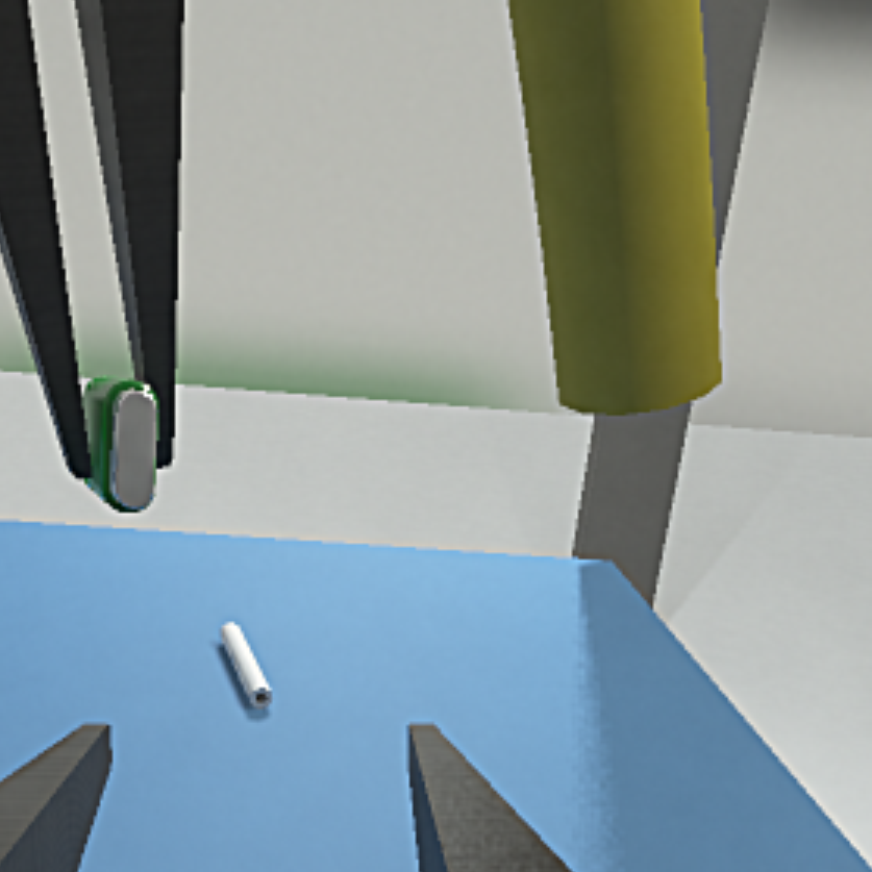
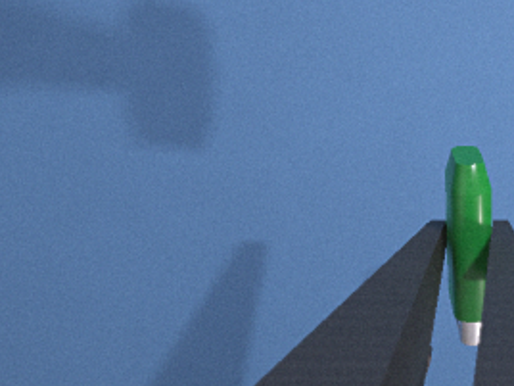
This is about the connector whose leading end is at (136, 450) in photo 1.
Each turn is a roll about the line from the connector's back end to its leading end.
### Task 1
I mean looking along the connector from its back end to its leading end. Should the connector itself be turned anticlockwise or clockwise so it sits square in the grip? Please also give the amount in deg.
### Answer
clockwise, 10°

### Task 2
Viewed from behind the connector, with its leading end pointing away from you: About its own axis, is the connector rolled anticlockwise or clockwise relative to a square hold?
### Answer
anticlockwise

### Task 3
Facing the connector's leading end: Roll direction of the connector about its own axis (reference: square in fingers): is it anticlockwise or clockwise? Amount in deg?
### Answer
clockwise, 10°
